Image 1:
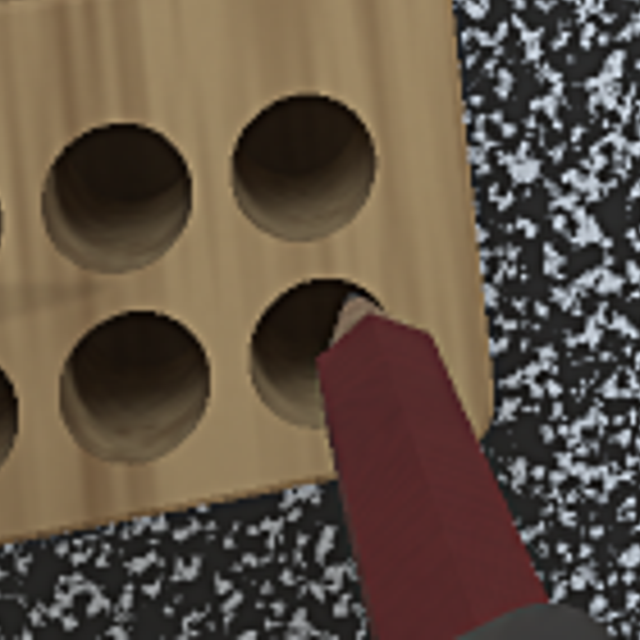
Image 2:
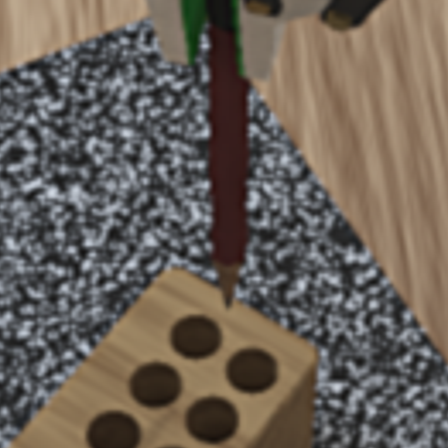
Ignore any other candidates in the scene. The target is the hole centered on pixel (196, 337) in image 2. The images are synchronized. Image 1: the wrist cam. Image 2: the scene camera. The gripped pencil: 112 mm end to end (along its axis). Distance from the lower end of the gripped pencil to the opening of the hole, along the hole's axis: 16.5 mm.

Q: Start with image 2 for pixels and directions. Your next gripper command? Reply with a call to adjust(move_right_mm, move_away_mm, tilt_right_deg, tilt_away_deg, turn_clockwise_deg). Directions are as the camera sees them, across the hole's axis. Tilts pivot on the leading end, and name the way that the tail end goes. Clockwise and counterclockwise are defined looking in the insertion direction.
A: adjust(-7.9, 2.2, 0, -2, 0)
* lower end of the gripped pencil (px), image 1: [352, 298]
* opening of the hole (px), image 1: [303, 167]
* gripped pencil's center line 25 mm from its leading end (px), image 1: [381, 389]
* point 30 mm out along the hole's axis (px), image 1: [316, 255]
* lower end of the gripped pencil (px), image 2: [228, 307]
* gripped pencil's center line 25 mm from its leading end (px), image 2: [228, 244]
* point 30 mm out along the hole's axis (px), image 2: [195, 268]
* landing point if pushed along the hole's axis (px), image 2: [227, 344]
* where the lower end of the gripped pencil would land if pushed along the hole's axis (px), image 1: [342, 245]
